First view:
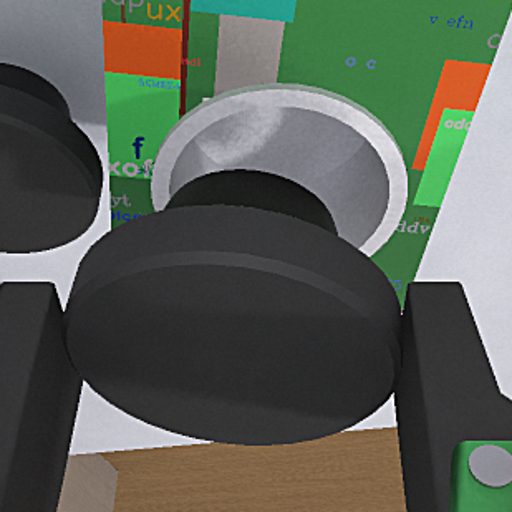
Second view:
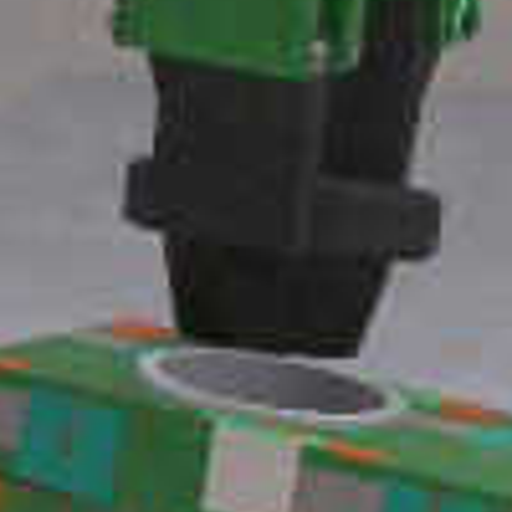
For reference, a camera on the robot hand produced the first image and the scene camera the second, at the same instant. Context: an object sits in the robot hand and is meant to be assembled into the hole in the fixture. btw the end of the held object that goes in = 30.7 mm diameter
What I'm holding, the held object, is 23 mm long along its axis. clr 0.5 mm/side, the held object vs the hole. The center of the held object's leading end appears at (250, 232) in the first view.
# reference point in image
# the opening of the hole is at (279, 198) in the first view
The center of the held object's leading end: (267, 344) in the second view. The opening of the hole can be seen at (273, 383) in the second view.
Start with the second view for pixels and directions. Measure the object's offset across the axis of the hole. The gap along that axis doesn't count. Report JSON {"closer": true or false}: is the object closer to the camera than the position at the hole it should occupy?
{"closer": false}

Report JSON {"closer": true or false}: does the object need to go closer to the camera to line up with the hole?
{"closer": true}

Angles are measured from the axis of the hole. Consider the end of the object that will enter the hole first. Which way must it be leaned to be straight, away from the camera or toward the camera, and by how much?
Away from the camera, 6°

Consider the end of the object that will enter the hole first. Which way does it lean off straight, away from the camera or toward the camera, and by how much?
Toward the camera, 6°
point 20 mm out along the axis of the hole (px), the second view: (297, 238)
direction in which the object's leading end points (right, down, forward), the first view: [0.08, -0.79, 0.61]
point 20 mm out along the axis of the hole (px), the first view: (278, 302)
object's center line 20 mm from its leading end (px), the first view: (233, 348)
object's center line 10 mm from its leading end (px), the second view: (275, 271)
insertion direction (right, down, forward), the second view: [-0.17, 0.96, 0.20]
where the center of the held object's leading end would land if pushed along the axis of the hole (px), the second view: (262, 374)
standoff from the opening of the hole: 4.2 mm

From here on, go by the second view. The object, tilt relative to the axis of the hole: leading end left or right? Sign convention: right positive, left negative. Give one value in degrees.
+3

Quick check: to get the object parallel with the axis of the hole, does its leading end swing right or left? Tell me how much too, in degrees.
left, 3°
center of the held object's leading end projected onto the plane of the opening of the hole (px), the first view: (250, 213)
